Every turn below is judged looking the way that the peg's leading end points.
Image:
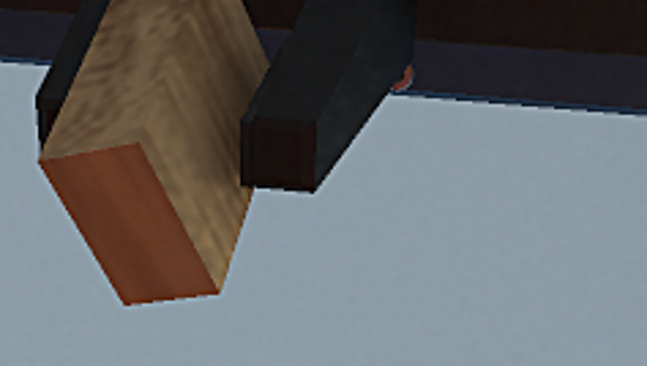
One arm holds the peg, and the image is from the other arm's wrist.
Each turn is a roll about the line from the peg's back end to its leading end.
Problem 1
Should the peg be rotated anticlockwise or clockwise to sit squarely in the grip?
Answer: Anticlockwise
